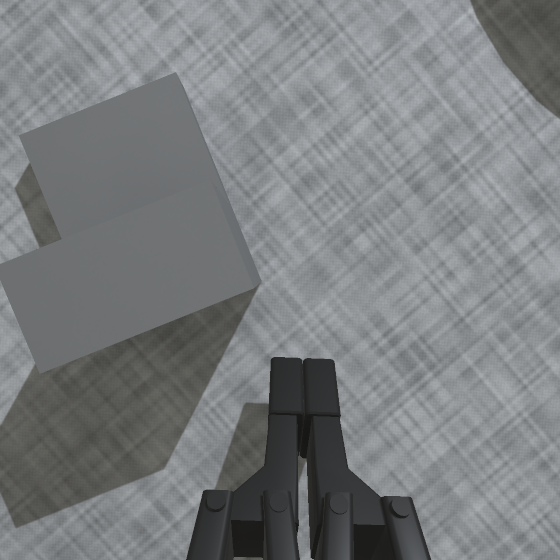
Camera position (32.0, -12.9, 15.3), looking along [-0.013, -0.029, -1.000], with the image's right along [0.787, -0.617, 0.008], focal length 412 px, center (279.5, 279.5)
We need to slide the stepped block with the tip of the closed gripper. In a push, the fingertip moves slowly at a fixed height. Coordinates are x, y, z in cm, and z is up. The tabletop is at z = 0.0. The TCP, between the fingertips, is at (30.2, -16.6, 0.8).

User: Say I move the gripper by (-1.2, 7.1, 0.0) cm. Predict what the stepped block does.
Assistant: It slides along with almost no turn.
